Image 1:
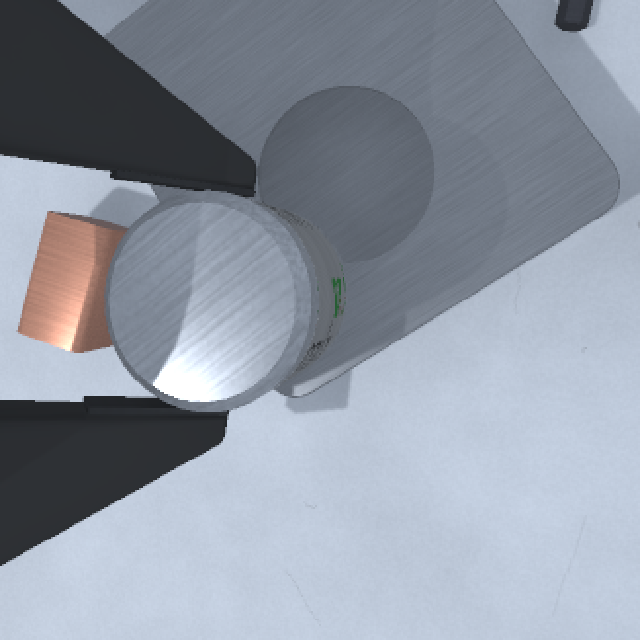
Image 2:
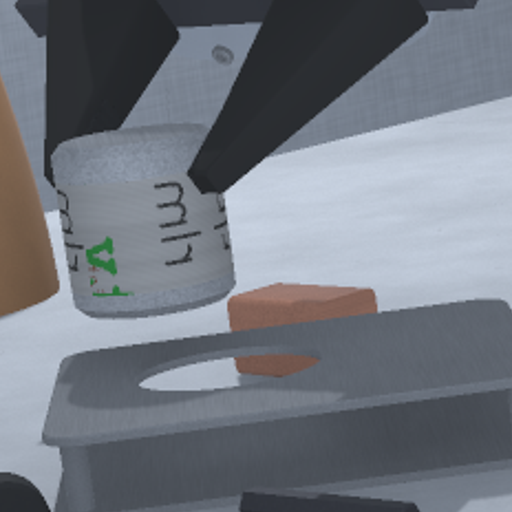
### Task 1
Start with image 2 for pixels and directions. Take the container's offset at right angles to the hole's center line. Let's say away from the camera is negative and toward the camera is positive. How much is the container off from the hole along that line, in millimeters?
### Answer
-25.4 mm
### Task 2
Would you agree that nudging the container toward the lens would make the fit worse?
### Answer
No
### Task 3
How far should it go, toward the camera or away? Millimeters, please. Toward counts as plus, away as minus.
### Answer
+25.4 mm
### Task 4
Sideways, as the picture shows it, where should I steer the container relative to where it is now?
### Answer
Further right
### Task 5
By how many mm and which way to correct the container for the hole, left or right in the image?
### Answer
12.6 mm right
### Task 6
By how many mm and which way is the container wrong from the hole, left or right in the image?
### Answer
12.6 mm left
